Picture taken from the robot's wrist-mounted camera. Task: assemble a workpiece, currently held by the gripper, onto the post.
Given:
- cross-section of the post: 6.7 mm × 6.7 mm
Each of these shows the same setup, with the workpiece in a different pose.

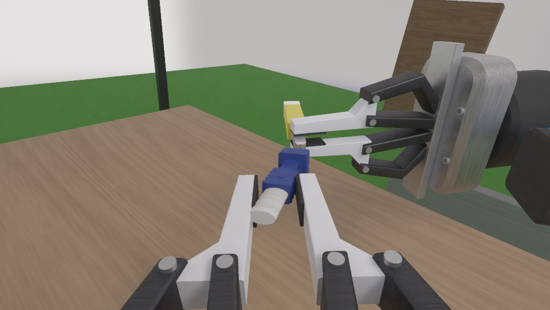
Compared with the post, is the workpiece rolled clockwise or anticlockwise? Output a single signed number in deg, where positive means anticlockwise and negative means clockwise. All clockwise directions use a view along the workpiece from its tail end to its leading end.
0

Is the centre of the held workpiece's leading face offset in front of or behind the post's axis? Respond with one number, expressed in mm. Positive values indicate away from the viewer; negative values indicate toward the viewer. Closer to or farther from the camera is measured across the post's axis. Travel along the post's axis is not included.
0

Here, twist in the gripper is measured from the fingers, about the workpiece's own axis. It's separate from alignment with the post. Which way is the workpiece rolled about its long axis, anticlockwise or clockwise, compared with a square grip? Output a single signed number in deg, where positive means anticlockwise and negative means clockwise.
-1

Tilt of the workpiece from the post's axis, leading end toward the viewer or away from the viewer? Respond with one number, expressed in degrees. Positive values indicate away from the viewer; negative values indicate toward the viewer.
12

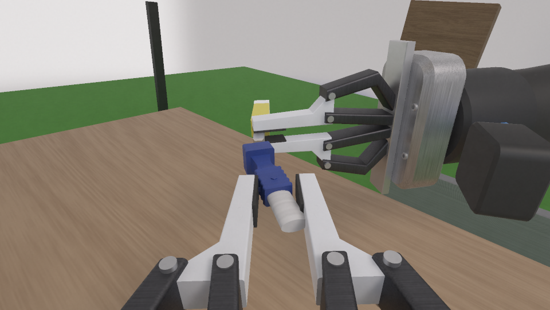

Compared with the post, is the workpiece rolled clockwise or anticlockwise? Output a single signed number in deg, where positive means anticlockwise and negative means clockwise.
0

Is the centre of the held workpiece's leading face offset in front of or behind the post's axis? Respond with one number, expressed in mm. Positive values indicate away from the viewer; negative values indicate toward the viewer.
-2

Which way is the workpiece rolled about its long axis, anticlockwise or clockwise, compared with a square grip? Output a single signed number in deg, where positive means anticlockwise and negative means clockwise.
0

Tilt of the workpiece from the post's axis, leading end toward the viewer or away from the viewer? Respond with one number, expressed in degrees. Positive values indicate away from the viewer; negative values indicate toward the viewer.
3

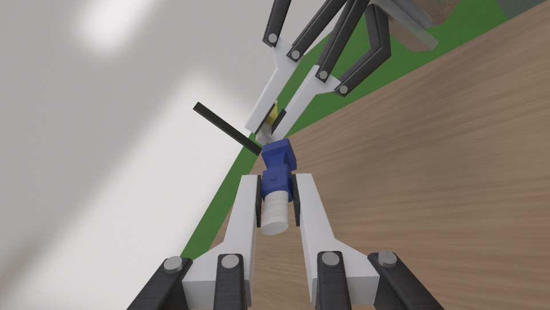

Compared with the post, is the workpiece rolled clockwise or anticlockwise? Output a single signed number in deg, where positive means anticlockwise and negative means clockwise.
-36

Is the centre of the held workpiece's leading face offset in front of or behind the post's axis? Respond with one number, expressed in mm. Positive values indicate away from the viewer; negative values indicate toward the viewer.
4

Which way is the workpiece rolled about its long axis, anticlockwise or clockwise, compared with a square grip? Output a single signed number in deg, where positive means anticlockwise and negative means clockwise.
19

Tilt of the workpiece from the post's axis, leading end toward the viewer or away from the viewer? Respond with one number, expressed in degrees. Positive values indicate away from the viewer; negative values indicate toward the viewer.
1

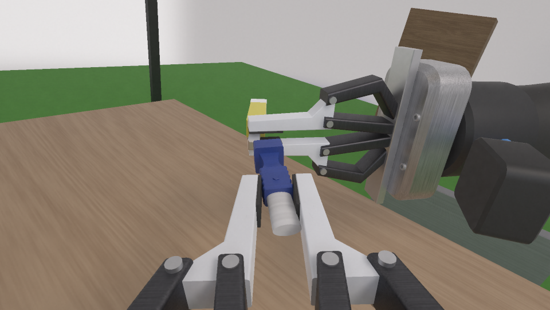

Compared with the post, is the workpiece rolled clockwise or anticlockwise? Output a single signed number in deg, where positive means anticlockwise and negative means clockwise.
3

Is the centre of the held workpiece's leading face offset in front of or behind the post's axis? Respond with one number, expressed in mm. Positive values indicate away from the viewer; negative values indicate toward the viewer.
-2

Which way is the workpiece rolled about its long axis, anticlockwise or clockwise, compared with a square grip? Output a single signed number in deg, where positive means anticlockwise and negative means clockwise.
0

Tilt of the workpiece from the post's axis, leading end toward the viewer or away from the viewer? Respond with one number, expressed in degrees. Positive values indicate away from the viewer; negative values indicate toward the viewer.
0

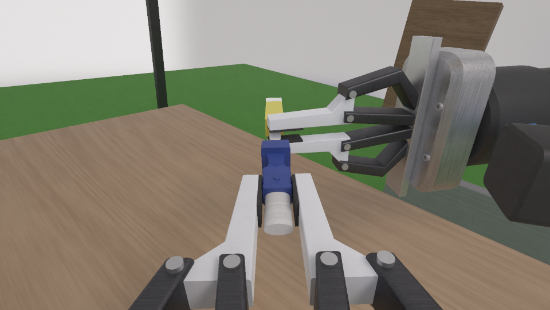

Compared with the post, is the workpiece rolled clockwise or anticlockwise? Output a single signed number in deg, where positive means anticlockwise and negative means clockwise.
0

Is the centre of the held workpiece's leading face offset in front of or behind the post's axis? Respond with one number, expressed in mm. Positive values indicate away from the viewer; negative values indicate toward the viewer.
0

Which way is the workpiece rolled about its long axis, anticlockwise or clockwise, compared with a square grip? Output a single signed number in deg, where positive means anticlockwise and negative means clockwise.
0

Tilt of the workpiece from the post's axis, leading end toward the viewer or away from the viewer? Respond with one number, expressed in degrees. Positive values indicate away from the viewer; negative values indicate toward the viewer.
0

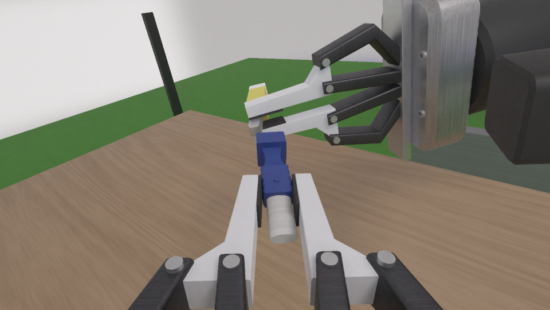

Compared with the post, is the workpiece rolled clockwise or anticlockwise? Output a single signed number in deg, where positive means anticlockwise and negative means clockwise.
-12

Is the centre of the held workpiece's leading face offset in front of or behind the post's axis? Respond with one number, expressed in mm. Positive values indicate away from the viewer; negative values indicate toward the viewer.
3

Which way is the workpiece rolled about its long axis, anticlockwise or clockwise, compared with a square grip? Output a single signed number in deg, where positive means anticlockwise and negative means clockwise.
0

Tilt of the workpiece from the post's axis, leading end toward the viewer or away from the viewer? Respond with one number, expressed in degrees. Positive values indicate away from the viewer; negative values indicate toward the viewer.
-7

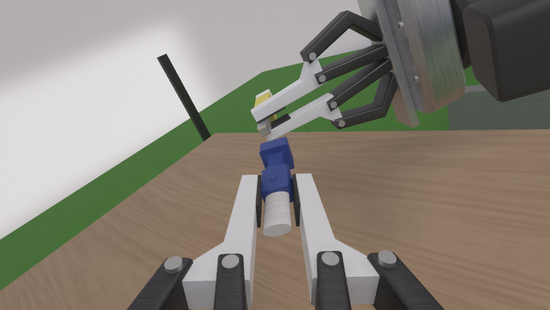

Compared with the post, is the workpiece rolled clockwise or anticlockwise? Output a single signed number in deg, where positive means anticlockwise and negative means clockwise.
-10

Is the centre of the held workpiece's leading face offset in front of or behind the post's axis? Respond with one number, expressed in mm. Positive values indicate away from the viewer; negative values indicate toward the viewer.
1

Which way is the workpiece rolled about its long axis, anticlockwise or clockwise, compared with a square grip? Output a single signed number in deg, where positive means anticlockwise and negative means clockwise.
17

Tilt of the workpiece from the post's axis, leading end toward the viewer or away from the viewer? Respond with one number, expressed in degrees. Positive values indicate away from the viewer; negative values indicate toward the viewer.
-1

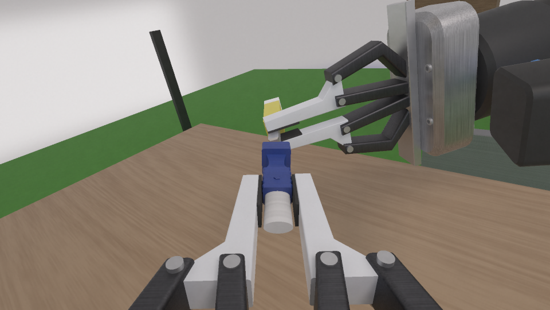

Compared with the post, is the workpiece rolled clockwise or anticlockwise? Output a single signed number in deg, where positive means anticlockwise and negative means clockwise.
-16

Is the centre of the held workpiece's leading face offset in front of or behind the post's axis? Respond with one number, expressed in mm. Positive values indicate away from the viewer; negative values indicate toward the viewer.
-2

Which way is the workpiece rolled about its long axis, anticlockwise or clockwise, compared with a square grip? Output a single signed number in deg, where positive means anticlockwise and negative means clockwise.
-1

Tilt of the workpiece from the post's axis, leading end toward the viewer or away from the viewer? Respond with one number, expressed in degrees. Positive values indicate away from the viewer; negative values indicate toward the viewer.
2
